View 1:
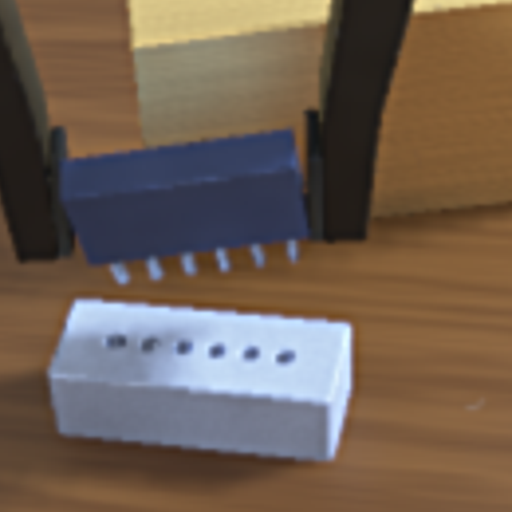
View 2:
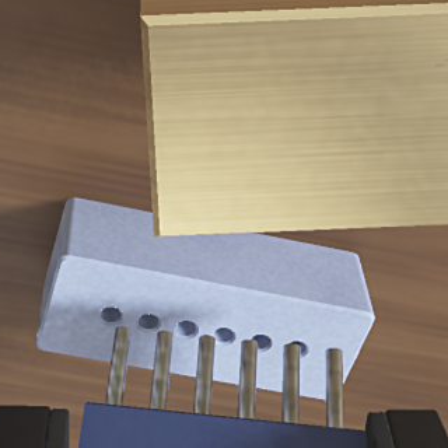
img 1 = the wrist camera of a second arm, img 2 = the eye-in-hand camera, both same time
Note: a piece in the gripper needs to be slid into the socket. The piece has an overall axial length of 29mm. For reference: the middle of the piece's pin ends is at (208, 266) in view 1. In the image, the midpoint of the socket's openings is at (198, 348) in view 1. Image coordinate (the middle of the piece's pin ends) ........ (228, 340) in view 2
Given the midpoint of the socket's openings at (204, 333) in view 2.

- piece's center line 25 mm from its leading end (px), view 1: (181, 180)
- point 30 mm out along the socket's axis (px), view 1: (184, 182)
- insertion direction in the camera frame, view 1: [0.10, 0.59, 0.80]
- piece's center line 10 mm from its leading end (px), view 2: (223, 425)
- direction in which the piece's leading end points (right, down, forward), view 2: [0.09, -0.77, 0.63]
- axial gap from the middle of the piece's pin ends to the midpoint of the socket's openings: 8.7 mm
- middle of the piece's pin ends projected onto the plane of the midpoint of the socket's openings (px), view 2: (224, 289)
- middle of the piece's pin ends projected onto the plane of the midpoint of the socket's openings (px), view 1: (212, 311)
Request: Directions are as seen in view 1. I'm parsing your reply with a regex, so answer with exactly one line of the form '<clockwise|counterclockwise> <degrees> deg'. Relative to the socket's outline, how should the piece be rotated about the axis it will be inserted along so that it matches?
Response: clockwise 13 deg
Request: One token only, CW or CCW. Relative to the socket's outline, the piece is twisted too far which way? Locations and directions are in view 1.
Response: CCW
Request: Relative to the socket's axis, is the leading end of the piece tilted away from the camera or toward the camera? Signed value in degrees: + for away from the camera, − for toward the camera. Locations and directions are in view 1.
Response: 22
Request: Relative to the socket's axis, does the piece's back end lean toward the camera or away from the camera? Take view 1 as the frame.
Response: toward
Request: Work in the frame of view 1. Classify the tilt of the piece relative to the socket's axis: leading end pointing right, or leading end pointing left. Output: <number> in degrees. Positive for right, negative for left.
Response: 6
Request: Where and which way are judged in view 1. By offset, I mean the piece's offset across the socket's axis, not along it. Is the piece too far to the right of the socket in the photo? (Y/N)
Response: Y
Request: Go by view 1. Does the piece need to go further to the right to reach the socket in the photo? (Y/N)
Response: N
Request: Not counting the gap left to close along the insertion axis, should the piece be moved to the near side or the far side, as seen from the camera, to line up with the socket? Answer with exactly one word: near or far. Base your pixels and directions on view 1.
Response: near
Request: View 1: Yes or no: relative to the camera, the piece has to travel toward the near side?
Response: Yes
